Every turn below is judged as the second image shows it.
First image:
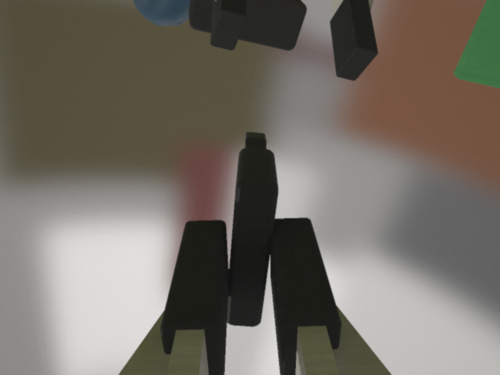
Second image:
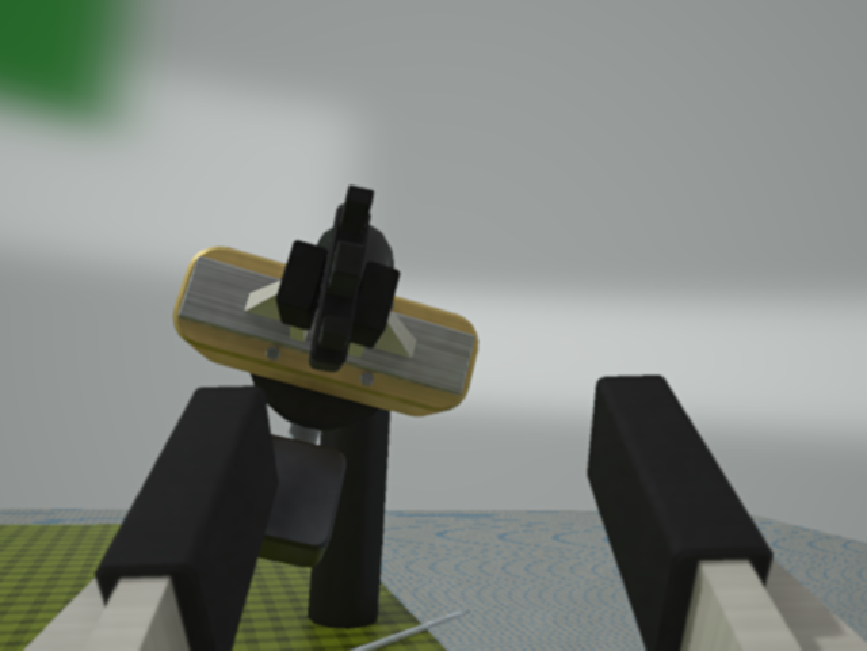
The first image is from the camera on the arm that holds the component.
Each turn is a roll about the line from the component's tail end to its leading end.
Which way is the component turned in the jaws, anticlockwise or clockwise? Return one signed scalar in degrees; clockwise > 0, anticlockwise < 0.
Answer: -6
